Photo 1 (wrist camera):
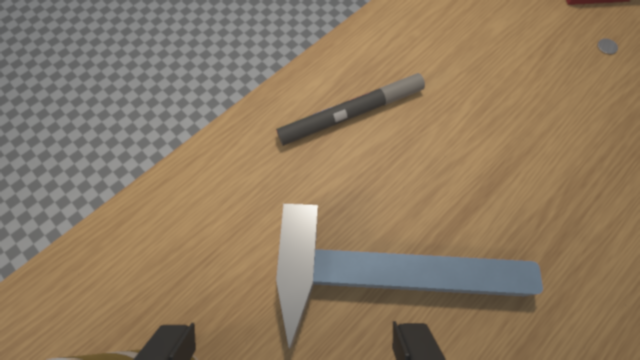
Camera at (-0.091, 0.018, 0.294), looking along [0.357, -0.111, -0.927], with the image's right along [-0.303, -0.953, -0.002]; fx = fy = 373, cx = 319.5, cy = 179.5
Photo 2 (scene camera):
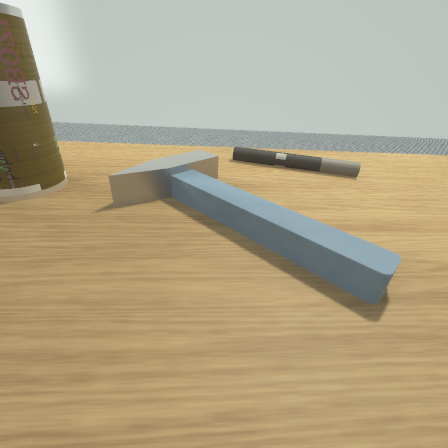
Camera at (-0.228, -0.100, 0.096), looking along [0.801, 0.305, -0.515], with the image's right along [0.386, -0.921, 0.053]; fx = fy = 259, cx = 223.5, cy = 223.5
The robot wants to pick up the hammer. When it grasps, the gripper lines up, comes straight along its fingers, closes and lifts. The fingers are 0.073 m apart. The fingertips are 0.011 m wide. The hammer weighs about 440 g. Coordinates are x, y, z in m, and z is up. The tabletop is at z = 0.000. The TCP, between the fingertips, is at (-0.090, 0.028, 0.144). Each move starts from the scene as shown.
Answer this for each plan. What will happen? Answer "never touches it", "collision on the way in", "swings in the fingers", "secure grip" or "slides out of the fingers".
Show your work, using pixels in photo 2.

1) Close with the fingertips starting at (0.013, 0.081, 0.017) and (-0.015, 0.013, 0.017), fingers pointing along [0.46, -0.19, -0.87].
Open fingertips: (154, 146) and (196, 163)
Their height above the table: 0.017 m
Way in: a finger hits the hammer at (188, 156).
Answer: collision on the way in

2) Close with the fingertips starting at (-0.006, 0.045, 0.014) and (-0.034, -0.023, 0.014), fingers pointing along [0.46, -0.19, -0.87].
Open fingertips: (173, 158) and (223, 179)
Their height above the table: 0.014 m
Way in: clear.
The fingers overlap it by 0.016 m from their tips.
Width at the pads: 0.025 m
Once gripped, the pads press on it head-on.
Weight: about 440 g
Center of mass: (182, 177)
The pads can hold that.
Answer: secure grip

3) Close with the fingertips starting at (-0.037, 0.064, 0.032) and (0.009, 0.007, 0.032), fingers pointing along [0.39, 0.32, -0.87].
Open fingertips: (135, 144) and (213, 142)
Their height above the table: 0.032 m
Way in: clear.
Between the pads: nothing. They close 0.005 m short of it.
Answer: never touches it

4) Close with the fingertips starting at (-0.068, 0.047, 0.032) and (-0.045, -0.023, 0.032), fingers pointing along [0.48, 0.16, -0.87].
Open fingertips: (127, 155) and (218, 162)
Their height above the table: 0.032 m
Way in: clear.
Between the pads: nothing. They close 0.005 m short of it.
Answer: never touches it

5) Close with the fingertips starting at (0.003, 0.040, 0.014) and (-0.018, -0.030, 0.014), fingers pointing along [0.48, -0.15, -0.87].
Open fingertips: (181, 156) and (237, 175)
Their height above the table: 0.014 m
Way in: clear.
The fingers overlap it by 0.016 m from their tips.
Width at the pads: 0.026 m
Once gripped, the pads press on it head-on.
Weight: about 440 g
Center of mass: (182, 177)
The pads can hold that.
Answer: secure grip
